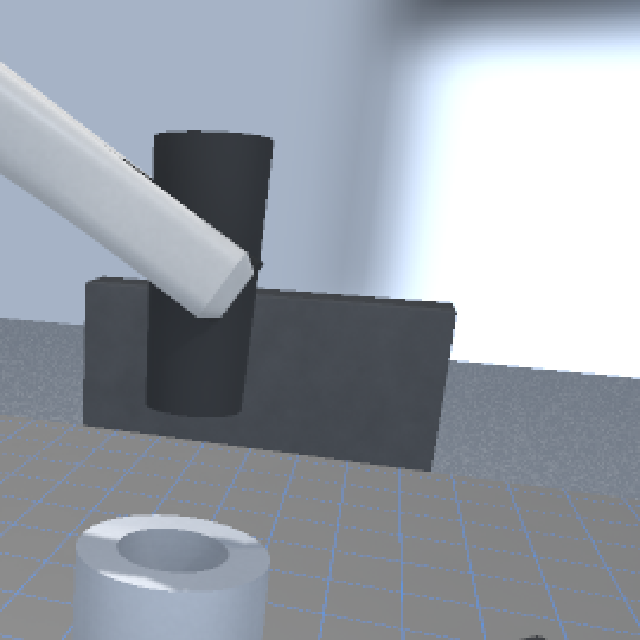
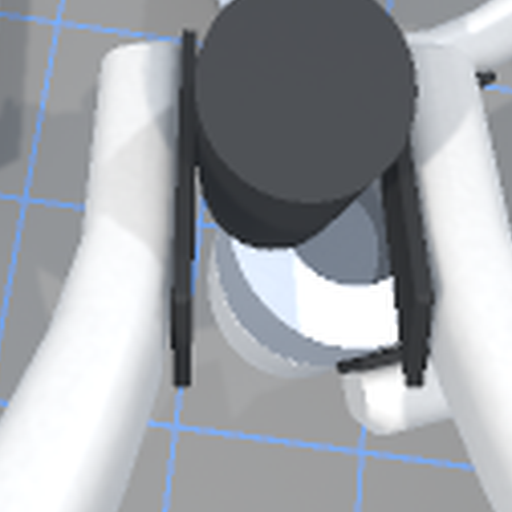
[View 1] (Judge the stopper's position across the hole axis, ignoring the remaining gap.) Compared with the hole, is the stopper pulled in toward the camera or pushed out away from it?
Pushed out
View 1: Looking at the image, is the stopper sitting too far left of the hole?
No
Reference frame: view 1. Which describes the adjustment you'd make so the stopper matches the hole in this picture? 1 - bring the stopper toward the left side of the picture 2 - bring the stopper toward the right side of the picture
1
